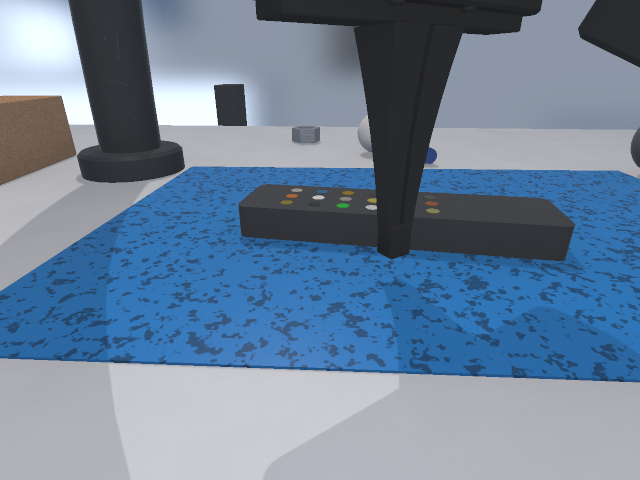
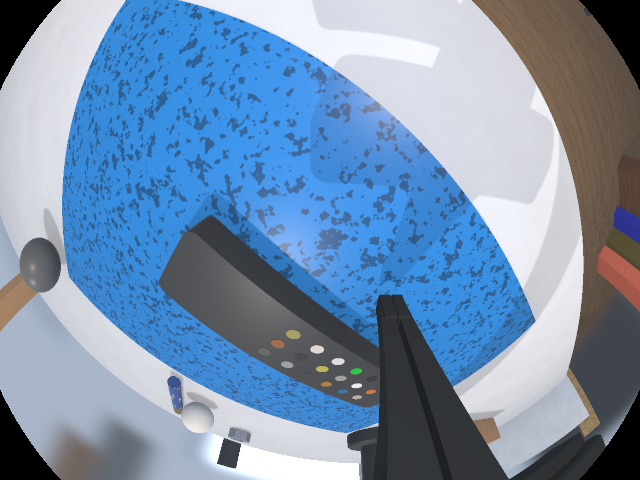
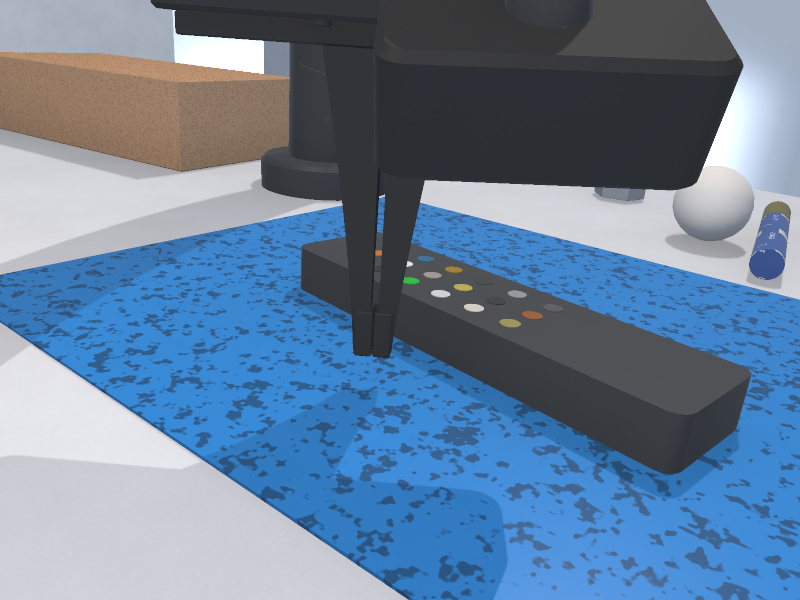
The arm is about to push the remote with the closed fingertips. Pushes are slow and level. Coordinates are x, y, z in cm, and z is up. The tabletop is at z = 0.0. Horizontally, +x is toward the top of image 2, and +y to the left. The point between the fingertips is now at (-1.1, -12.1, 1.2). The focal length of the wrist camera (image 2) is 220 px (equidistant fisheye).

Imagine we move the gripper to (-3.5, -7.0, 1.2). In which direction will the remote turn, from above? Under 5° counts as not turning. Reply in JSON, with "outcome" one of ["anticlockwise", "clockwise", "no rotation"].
{"outcome": "anticlockwise"}

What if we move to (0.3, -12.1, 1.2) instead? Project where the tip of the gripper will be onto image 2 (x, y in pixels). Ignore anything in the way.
(394, 276)
